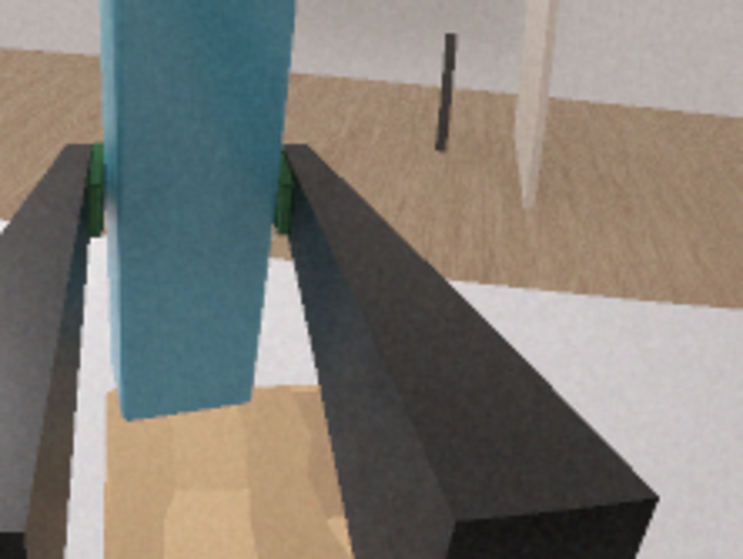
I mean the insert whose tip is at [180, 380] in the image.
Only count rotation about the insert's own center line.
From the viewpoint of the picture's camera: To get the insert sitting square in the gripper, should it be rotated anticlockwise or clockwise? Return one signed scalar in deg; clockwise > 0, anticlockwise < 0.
10
